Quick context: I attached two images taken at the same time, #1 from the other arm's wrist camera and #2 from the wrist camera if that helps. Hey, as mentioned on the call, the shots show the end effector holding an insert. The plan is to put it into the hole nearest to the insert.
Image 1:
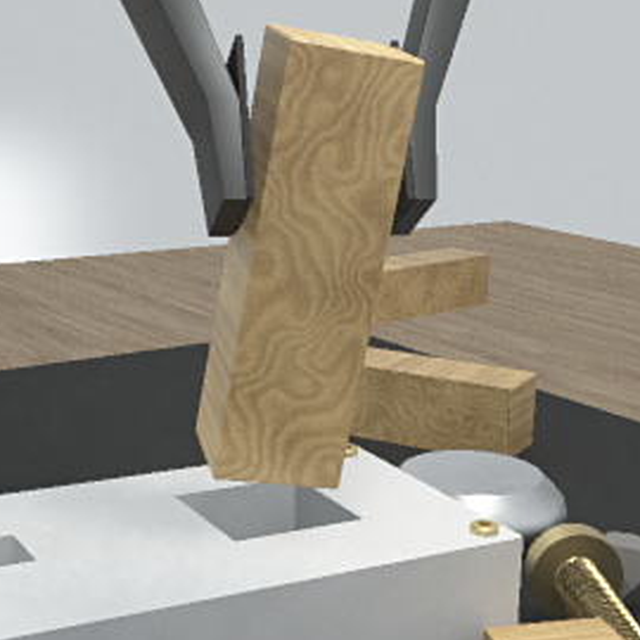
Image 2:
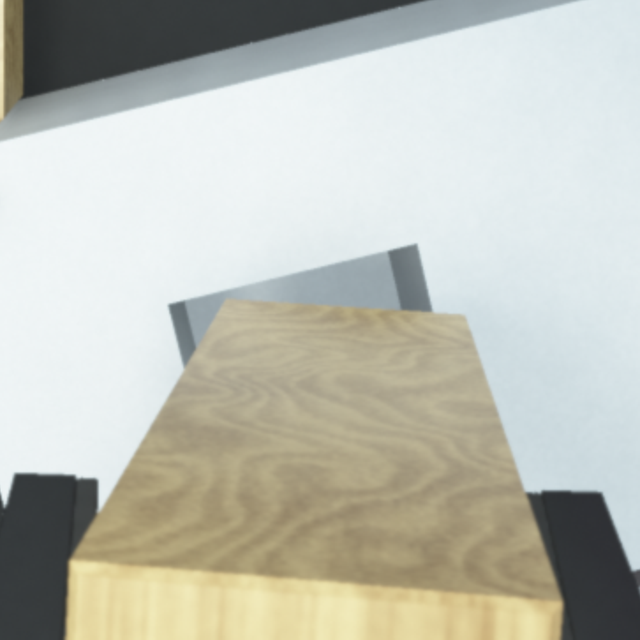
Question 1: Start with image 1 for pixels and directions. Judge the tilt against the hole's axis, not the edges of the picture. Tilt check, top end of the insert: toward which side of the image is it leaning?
Right
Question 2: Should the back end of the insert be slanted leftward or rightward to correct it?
It should be slanted leftward.
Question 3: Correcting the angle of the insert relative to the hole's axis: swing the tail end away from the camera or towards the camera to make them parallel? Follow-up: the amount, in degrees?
Away, 3 deg
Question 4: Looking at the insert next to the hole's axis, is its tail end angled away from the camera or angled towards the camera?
Towards
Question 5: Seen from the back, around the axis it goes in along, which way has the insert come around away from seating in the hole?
Clockwise
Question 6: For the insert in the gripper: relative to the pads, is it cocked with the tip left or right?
Left
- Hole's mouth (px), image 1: [267, 507]
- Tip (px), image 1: [264, 460]
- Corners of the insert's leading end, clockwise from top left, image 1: [198, 433], [309, 443], [334, 489], [215, 479]
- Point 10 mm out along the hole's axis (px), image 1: [268, 460]
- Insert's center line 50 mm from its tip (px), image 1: [309, 222]
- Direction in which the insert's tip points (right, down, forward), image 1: [-0.19, 0.95, 0.26]
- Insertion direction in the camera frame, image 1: [-0.04, 0.97, 0.22]
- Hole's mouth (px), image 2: [321, 393]
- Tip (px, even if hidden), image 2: [338, 422]
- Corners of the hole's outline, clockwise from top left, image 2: [167, 304], [417, 243], [471, 481], [227, 541]
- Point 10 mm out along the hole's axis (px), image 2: [330, 422]
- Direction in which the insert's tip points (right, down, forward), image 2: [0.10, -0.06, 0.99]
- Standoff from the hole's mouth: 10.1 mm
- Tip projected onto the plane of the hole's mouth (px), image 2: [328, 393]
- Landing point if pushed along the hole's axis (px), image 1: [263, 507]
